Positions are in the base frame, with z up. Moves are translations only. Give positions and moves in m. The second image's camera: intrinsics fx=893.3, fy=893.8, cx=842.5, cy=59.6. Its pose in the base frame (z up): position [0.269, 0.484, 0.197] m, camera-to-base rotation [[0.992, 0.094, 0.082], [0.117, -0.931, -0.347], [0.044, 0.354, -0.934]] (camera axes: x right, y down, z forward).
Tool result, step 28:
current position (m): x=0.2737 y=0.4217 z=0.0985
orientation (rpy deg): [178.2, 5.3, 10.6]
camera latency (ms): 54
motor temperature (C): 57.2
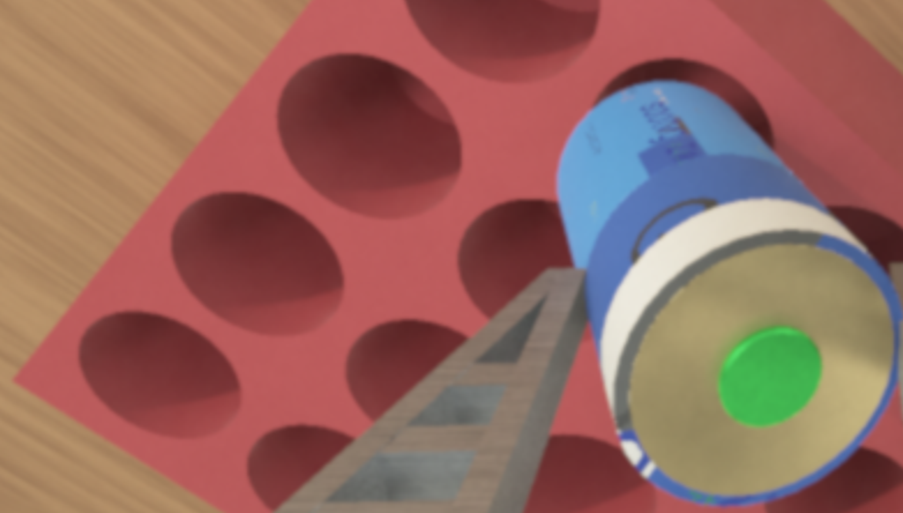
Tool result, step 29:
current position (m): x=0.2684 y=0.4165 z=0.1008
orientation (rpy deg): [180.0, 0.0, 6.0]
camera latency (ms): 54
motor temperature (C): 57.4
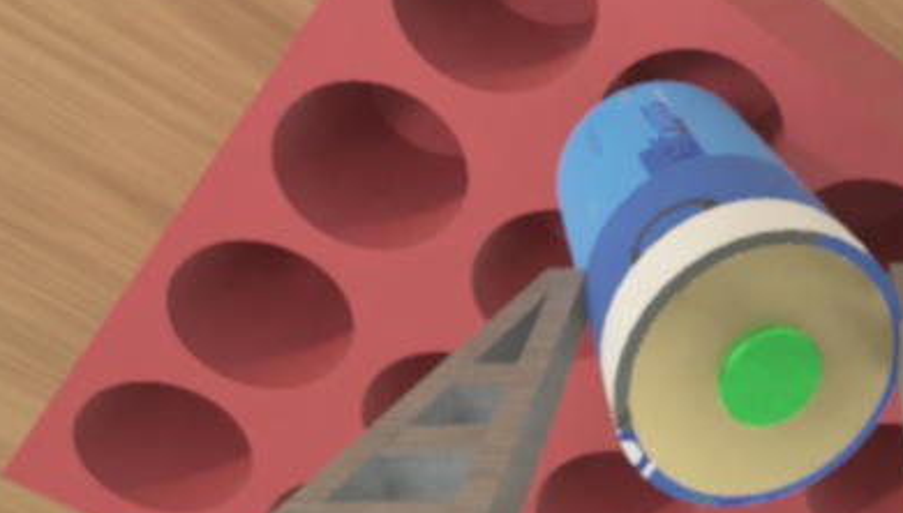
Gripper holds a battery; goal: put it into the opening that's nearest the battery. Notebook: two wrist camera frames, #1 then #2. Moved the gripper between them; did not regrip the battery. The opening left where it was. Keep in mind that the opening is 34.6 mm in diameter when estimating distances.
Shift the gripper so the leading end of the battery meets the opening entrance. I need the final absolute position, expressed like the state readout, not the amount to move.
x=0.2721 y=0.4180 z=0.0882

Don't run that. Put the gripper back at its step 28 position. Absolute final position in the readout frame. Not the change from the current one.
x=0.2737 y=0.4217 z=0.0985
